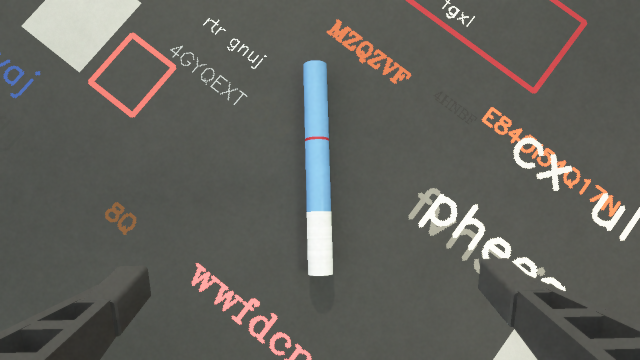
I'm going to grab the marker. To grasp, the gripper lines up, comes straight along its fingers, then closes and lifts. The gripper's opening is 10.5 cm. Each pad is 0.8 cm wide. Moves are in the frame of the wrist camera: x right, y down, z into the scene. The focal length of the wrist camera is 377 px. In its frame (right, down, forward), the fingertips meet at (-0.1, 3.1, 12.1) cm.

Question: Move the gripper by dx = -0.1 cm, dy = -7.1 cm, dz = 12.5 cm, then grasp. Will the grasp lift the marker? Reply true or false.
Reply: false
